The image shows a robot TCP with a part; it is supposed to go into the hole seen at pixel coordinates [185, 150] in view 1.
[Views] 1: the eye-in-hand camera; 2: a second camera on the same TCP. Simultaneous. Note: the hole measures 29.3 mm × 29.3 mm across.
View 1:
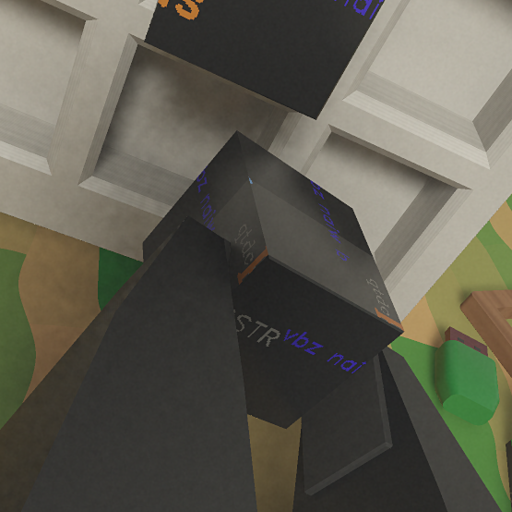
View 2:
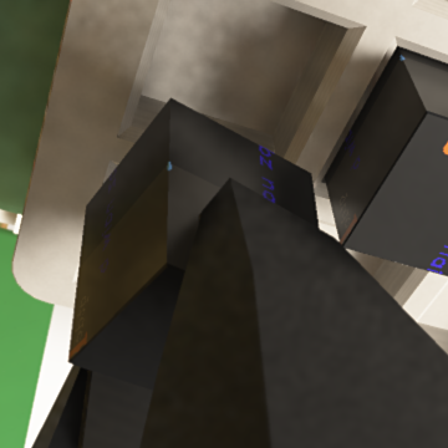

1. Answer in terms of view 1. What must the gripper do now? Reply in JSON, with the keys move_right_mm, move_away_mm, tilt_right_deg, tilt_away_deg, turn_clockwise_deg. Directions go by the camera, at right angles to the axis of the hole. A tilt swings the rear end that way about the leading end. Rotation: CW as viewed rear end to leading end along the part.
{"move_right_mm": -13.0, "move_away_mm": -6.5, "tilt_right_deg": -9, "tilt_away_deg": 0, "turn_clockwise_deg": -15}
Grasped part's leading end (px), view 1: [248, 224]
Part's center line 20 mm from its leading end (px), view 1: [265, 297]
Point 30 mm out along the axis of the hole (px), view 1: [169, 248]
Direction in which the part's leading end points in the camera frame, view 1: [-0.16, -0.70, 0.70]
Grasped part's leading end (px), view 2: [195, 188]
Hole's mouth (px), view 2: [234, 84]
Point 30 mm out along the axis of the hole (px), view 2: [243, 185]
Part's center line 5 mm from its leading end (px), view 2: [196, 209]
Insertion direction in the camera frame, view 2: [0.00, -0.69, 0.72]
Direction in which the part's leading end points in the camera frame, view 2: [0.00, -0.80, 0.60]
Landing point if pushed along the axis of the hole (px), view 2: [195, 149]
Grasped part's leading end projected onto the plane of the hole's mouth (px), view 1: [249, 187]
